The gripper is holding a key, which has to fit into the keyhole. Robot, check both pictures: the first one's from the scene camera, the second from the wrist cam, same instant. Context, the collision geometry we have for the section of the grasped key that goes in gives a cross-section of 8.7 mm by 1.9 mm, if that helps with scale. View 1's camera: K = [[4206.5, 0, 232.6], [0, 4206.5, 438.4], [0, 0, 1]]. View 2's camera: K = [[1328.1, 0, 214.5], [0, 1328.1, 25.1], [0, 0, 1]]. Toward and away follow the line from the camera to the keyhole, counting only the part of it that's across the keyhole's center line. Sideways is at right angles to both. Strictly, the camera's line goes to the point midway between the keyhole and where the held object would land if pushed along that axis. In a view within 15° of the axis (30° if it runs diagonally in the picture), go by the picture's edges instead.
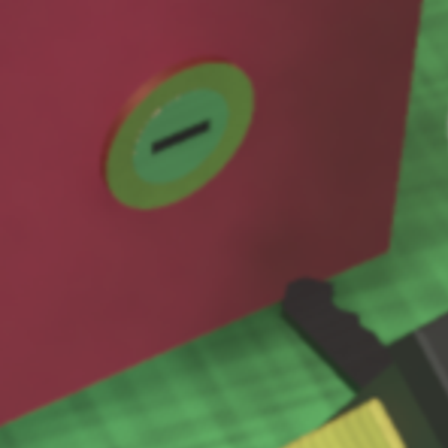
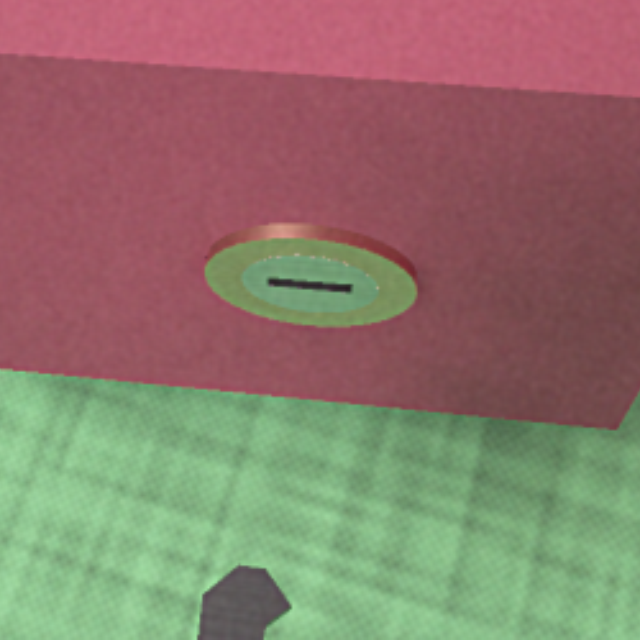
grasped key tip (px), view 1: (294, 285)
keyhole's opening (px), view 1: (180, 136)
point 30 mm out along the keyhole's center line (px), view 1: (318, 277)
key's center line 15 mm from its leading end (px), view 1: (366, 359)
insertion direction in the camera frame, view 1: [-0.58, -0.62, 0.53]
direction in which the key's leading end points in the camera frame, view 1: [-0.58, -0.62, 0.53]
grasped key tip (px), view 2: (251, 568)
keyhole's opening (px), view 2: (309, 285)
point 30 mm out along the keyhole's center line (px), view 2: (283, 579)
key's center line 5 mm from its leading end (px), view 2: (246, 624)
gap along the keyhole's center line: 29.3 mm
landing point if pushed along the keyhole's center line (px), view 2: (280, 283)
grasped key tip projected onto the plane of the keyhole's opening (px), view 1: (160, 146)
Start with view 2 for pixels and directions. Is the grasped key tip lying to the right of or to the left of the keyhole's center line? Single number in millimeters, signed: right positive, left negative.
-3.1
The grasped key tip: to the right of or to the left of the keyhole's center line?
left
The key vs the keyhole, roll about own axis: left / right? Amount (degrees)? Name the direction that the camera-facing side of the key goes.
right, 4°
